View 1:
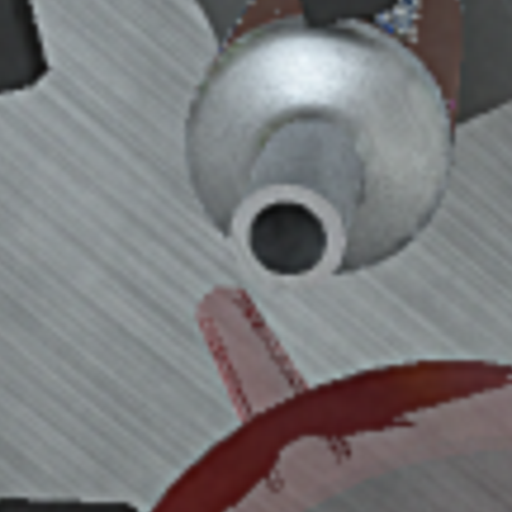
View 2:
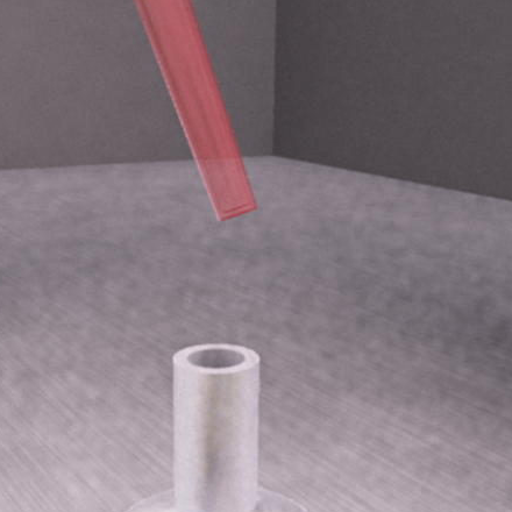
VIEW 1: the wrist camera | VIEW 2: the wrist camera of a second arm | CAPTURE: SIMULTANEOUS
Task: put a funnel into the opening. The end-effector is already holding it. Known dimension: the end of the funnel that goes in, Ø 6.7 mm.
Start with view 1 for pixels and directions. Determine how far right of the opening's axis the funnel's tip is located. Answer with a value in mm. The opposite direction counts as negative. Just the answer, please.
-3.2
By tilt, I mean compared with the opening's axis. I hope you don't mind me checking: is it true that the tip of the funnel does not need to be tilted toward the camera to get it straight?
No
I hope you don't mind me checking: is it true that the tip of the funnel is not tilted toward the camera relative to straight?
Yes
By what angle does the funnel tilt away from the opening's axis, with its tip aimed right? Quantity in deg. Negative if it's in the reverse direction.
-20
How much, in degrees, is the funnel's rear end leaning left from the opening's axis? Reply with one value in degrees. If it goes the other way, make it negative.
-20
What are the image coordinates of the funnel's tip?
[225, 312]
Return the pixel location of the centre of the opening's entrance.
[287, 238]
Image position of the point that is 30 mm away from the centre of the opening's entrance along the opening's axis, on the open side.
[245, 365]
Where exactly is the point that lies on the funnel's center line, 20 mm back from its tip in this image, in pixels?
[276, 408]
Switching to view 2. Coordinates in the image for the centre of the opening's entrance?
[216, 358]
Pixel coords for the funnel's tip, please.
[238, 214]
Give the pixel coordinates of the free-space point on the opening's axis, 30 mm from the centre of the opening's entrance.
[217, 141]
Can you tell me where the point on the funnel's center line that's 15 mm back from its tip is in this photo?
[199, 104]
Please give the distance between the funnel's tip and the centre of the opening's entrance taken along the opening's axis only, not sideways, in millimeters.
20.7
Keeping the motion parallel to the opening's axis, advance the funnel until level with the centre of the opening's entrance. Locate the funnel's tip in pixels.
[236, 362]
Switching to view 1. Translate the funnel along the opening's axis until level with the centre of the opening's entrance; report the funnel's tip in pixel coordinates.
[256, 231]
